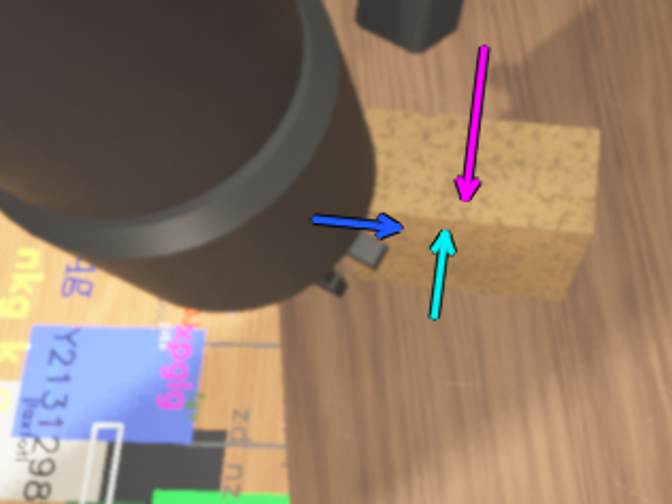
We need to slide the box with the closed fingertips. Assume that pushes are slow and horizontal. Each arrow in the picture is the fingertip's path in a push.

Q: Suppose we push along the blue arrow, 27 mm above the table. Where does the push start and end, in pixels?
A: From [315, 219] to [397, 227]

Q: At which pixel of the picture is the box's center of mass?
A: [461, 217]

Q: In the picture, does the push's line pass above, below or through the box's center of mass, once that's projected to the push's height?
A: Through it

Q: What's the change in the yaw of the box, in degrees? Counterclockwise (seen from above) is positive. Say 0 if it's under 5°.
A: 0
